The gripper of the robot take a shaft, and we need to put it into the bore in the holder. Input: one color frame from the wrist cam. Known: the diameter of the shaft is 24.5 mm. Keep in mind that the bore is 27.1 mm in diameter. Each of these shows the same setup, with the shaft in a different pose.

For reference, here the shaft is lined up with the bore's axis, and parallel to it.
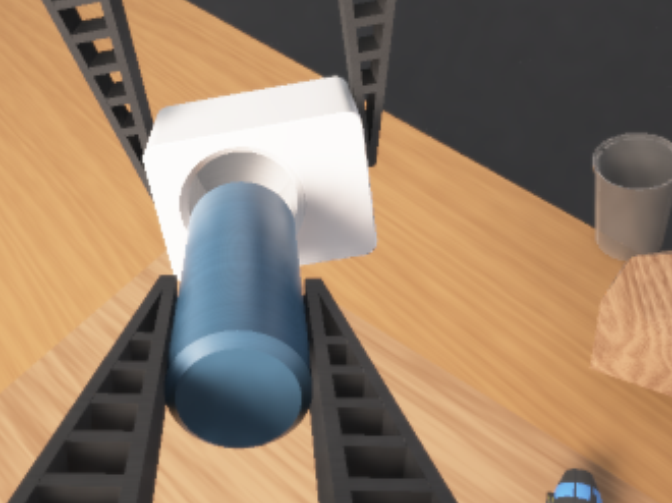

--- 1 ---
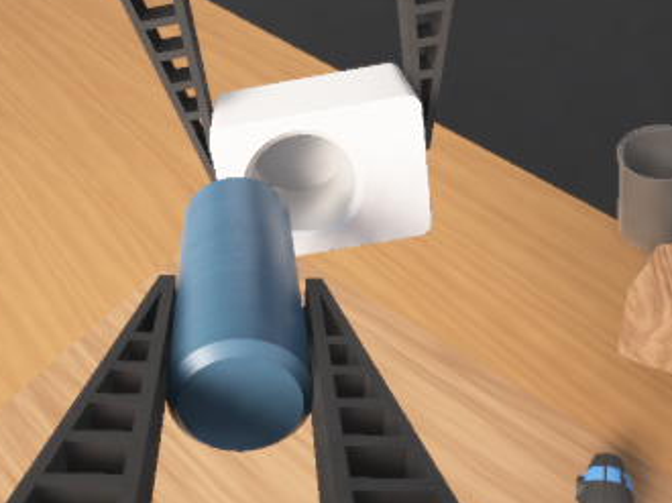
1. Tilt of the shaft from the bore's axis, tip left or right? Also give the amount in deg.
left, 1°

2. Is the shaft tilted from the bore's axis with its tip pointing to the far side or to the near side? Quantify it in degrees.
near side, 3°

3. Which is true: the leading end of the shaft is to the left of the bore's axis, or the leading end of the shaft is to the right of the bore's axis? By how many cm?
left, 1.65 cm

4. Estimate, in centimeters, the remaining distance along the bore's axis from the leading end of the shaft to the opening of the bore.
1.86 cm
